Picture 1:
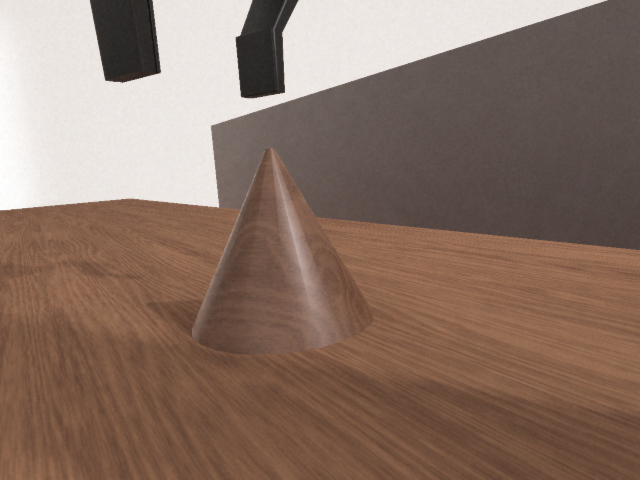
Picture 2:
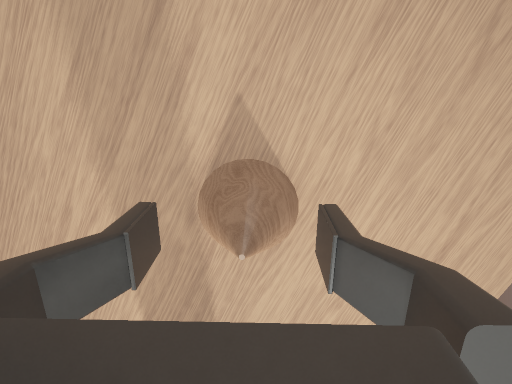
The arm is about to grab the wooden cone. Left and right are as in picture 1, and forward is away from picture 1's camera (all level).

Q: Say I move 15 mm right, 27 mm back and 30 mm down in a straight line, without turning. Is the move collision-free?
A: Yes.
